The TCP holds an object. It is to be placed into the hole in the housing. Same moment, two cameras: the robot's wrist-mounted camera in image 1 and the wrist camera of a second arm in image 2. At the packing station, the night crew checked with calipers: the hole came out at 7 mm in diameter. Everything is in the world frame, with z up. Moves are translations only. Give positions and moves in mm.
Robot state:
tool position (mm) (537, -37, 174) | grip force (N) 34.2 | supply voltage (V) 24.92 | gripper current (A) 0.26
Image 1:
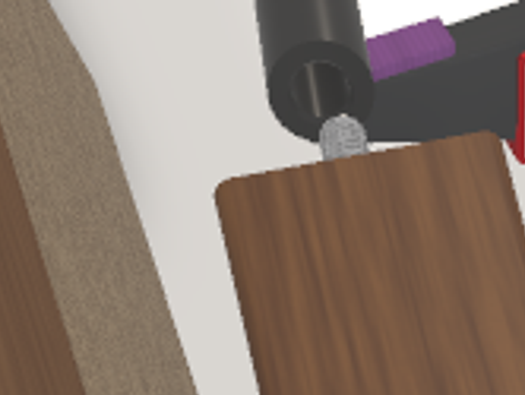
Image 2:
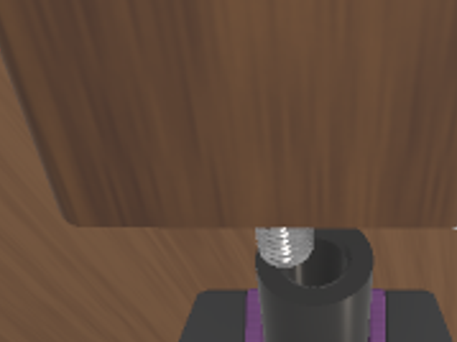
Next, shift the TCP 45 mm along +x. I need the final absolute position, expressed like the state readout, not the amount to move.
(582, -37, 174)
